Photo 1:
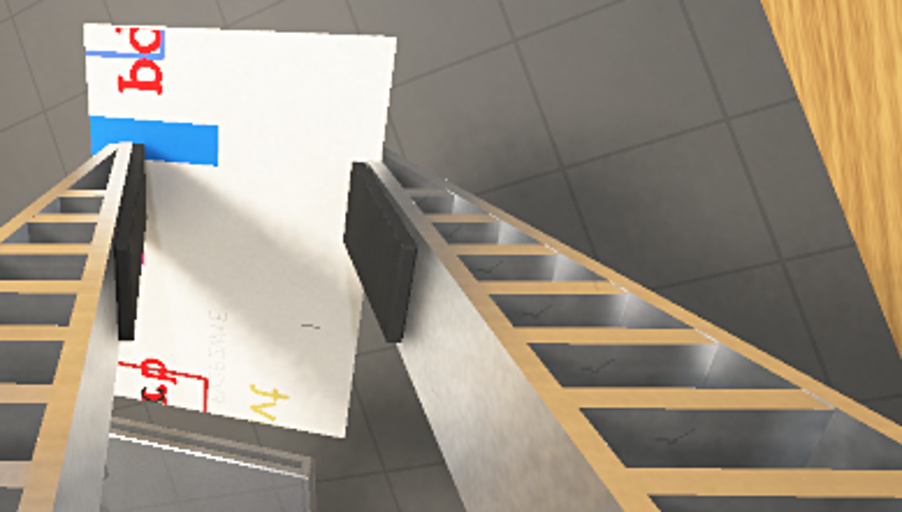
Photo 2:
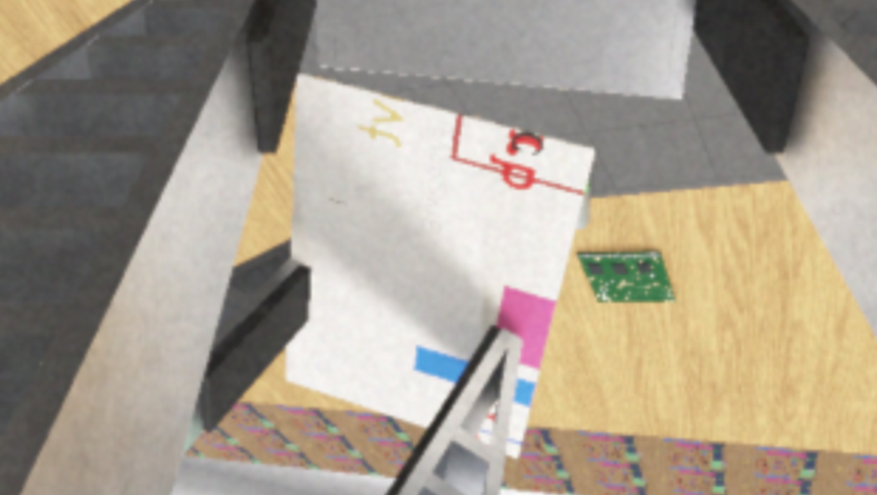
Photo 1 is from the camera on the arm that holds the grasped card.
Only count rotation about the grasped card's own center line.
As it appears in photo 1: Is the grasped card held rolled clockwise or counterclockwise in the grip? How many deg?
clockwise, 14.3 degrees
